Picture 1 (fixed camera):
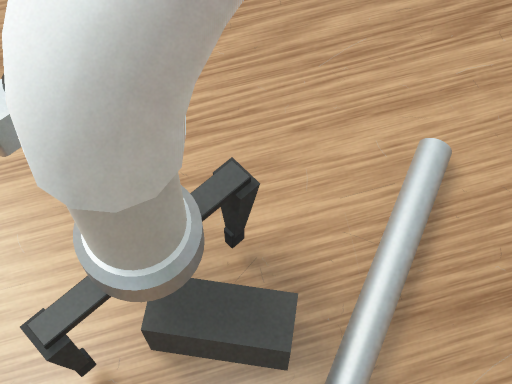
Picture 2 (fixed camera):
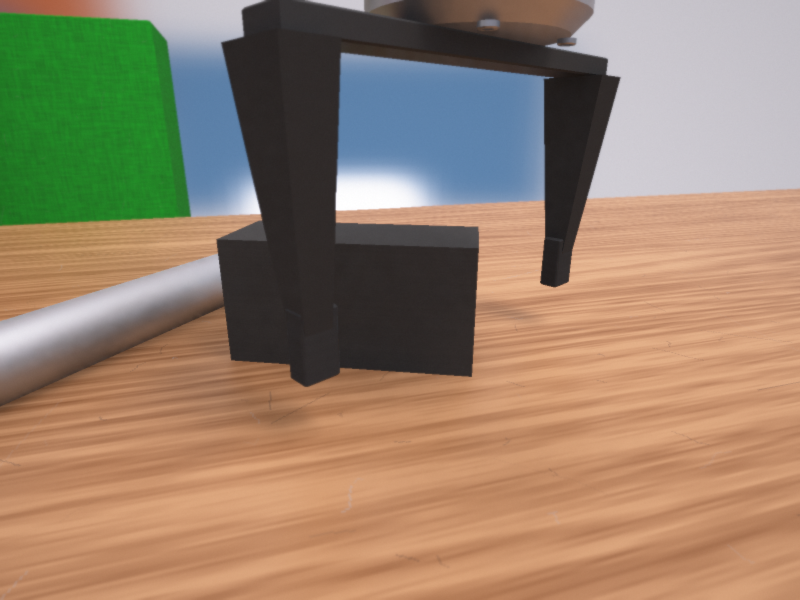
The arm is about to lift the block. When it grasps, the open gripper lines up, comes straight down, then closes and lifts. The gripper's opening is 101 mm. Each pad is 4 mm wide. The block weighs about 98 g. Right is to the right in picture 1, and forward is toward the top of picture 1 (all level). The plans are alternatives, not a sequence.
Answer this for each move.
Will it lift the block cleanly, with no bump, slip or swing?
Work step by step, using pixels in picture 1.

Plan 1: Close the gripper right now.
Open fingertips: (93, 360) and (228, 245)
Their height above the table: 16 mm
Way in: clear.
The fingers overlap it by 25 mm from their tips.
They meet a corner or a slope.
That's too steep for friction to hold.
Answer: No

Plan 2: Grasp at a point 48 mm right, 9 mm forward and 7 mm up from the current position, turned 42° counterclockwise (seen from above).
Open fingertips: (236, 369) and (254, 203)
Their height above the table: 23 mm
Way in: clear.
The fingers overlap it by 18 mm from their tips.
Width at the pads: 34 mm
Once gripped, the pads press on it about 10° from head-on.
Weight: about 98 g
Center of mass: (222, 322), 11 mm horizontally from the middle of where it's gripped
The pads can hold that.
Answer: Yes
